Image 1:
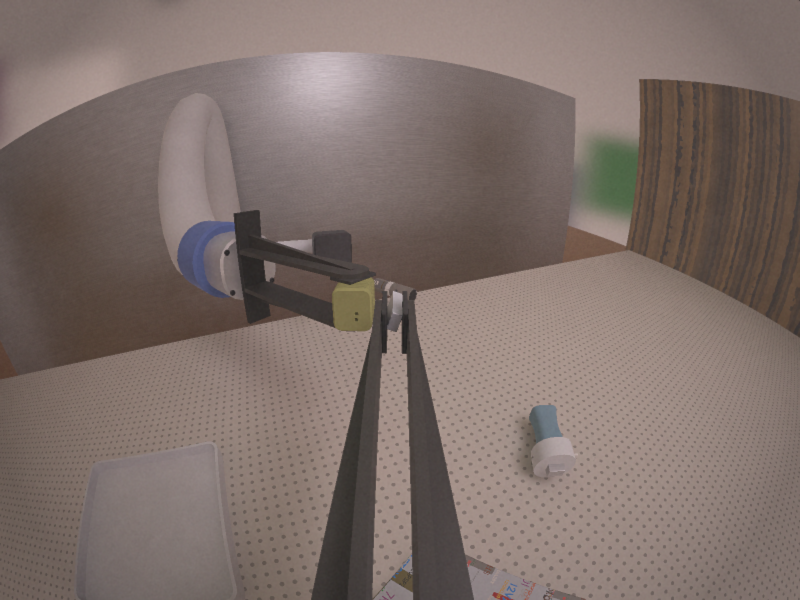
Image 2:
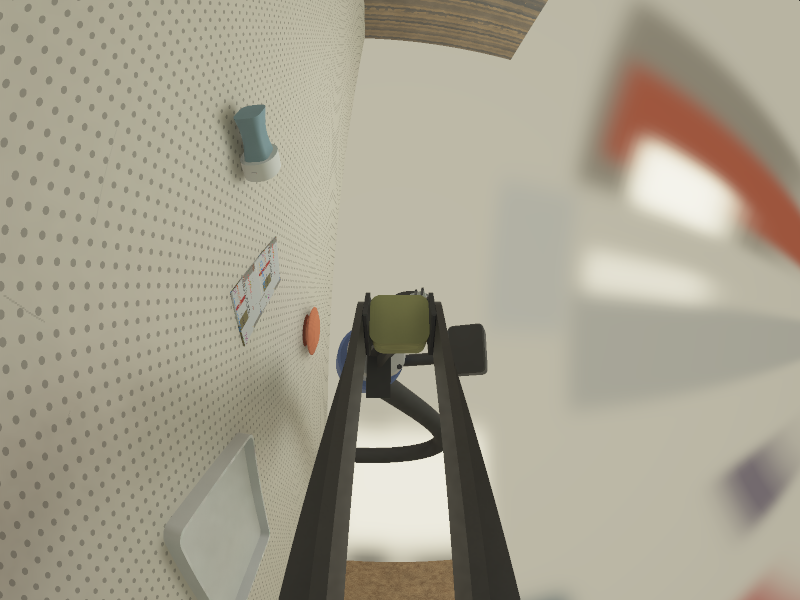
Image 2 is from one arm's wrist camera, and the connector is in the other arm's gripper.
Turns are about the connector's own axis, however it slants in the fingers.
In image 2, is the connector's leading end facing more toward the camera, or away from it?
Toward
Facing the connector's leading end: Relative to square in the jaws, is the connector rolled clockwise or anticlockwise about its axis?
Anticlockwise
